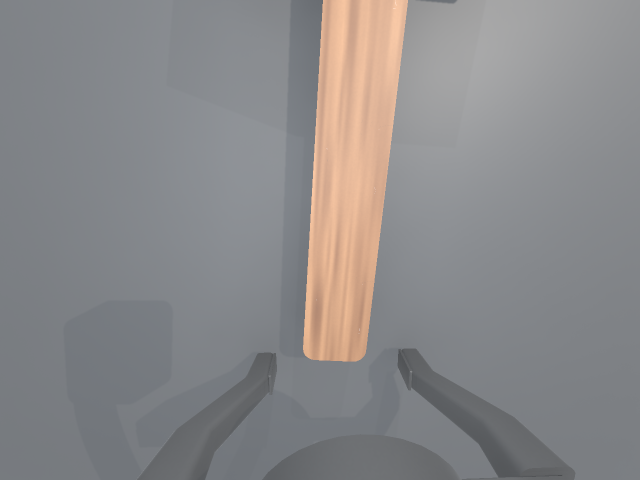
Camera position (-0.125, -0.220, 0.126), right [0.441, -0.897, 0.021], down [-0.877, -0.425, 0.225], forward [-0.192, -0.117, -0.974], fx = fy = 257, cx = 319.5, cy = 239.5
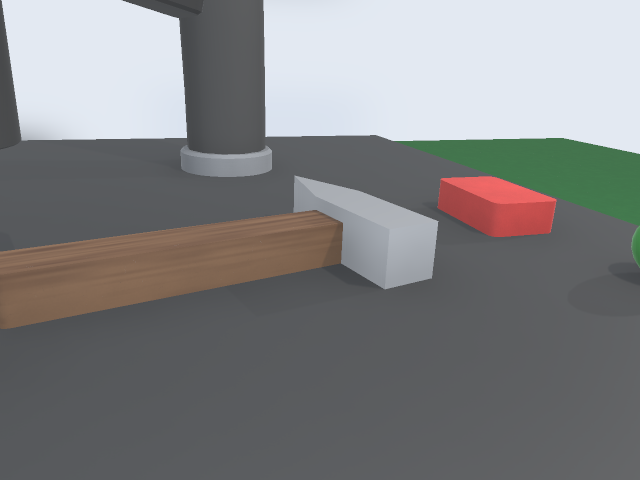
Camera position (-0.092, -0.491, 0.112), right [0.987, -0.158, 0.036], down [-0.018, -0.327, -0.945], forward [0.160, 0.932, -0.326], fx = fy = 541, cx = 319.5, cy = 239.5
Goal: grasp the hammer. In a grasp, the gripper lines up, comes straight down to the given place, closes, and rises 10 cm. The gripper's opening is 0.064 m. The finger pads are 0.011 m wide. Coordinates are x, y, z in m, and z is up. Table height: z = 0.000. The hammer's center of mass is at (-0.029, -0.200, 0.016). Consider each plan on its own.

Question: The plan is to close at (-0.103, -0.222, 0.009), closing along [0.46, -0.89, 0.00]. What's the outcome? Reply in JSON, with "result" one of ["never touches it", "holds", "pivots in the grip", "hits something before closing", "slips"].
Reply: {"result": "pivots in the grip"}

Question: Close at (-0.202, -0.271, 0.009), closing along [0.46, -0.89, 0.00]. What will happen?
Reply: The fingers miss it, and close on air.
